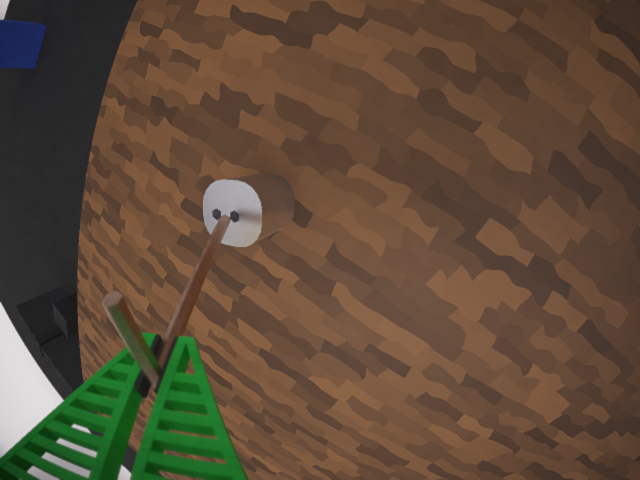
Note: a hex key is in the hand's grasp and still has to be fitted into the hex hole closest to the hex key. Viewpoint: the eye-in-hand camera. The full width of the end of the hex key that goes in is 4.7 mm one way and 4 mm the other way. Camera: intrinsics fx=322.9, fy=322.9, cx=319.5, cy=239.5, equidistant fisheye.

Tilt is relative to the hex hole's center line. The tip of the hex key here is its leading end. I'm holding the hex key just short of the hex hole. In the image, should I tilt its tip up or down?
Down

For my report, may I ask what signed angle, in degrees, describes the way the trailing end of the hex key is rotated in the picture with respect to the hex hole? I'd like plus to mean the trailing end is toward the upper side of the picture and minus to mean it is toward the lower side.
-23°

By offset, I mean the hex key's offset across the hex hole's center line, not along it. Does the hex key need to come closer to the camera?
Yes.

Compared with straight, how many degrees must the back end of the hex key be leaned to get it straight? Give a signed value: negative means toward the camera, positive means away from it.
+14°

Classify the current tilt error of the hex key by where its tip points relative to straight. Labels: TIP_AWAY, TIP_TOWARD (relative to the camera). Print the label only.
TIP_AWAY
